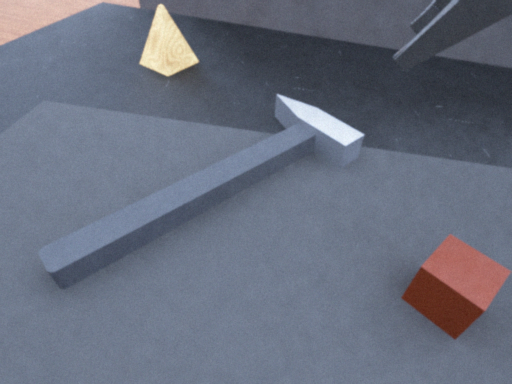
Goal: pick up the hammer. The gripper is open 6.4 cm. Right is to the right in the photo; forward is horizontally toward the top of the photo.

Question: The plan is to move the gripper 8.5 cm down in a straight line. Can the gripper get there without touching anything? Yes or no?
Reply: Yes
